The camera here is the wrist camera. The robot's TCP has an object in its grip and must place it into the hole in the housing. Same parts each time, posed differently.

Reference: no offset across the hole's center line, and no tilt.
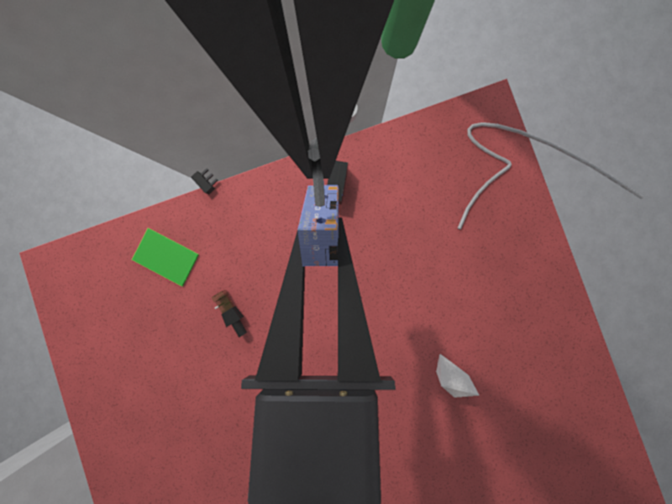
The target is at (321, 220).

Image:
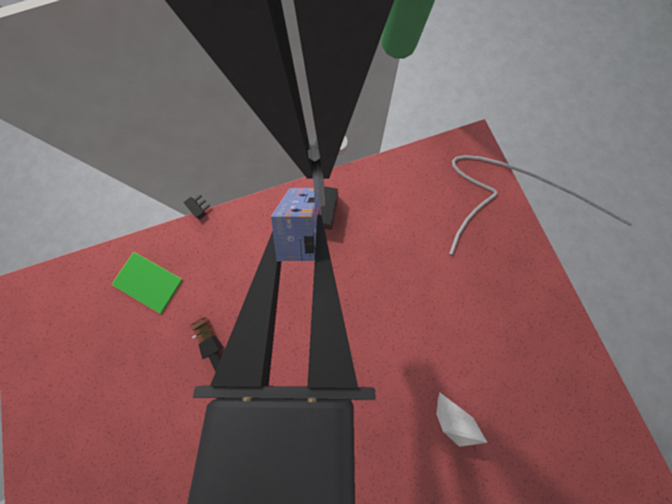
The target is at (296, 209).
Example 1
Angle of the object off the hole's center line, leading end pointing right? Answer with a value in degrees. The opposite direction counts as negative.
+2
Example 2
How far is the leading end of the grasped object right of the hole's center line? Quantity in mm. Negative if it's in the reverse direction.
+15.8
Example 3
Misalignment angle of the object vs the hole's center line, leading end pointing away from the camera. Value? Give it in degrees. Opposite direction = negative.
+11
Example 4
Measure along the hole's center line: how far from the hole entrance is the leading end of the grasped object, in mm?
3.4 mm

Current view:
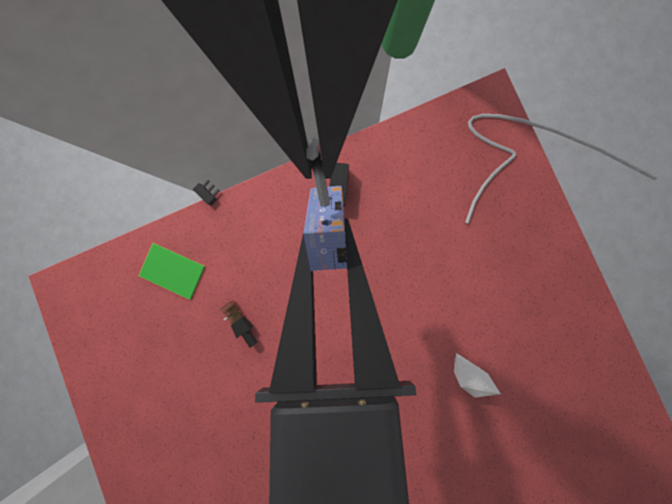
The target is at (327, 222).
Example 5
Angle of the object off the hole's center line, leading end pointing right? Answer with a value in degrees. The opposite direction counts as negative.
+4
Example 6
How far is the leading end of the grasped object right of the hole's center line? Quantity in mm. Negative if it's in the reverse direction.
+0.4
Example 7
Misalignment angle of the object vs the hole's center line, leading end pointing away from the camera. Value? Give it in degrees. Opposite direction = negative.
-1
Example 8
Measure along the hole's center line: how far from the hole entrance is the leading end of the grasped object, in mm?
10.2 mm

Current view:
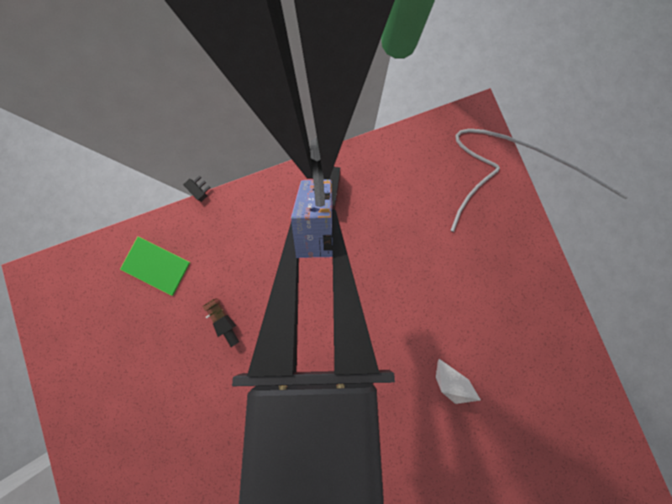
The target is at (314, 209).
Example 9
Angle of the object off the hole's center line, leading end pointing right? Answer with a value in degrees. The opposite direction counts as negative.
0
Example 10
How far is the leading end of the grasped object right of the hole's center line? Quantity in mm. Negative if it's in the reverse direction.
+3.9
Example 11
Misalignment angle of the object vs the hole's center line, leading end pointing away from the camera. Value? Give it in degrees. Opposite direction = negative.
+3
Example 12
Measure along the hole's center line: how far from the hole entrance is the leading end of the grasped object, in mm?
5.0 mm

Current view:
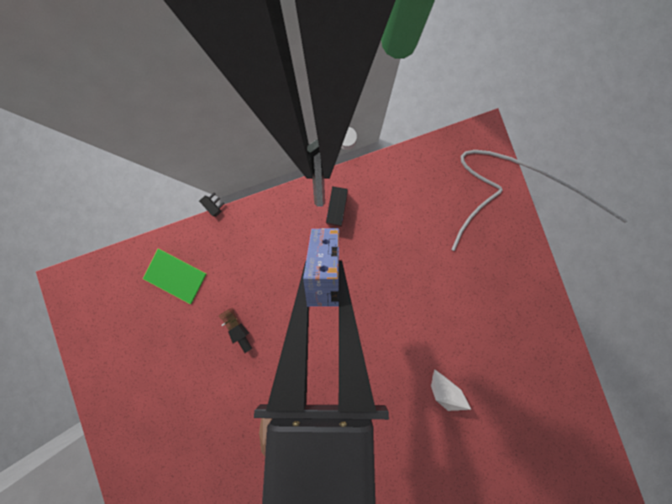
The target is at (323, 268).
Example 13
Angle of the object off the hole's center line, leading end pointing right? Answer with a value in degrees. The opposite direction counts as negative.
0
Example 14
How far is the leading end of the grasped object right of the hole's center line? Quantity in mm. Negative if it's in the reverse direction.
+0.2
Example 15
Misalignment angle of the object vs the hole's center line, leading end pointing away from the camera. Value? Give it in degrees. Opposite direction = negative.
+2
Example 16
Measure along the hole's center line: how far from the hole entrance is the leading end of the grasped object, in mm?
55.2 mm

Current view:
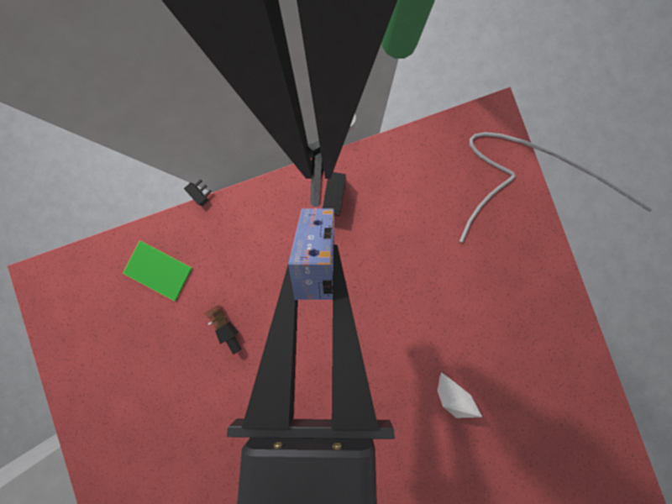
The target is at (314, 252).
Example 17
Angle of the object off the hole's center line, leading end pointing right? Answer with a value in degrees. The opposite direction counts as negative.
-7
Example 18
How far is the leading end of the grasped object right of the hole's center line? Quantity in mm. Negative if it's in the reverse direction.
+3.5
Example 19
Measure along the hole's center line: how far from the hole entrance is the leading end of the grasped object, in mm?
20.9 mm

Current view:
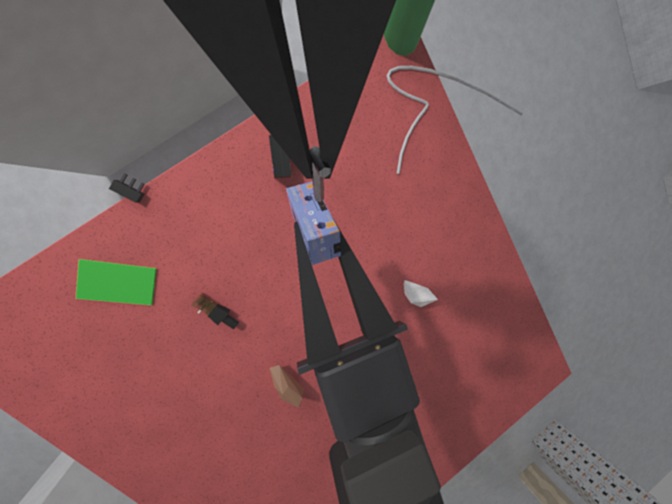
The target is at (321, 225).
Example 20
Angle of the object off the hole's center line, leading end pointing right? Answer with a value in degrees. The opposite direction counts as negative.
-2
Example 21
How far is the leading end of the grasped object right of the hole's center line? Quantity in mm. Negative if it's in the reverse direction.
+0.5
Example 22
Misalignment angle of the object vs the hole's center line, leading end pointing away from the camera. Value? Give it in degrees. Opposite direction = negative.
+11
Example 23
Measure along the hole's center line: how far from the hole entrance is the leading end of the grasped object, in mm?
30.3 mm

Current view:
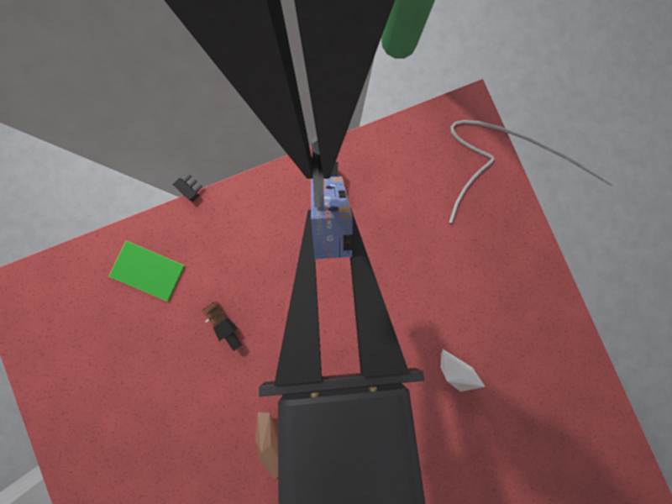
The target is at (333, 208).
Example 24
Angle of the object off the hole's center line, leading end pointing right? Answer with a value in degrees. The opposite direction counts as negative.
-2
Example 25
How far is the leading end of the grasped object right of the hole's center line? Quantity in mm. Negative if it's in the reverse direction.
-9.5
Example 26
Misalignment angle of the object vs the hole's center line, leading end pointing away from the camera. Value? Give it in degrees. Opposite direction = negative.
-7
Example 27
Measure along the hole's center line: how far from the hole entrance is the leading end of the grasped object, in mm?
2.6 mm
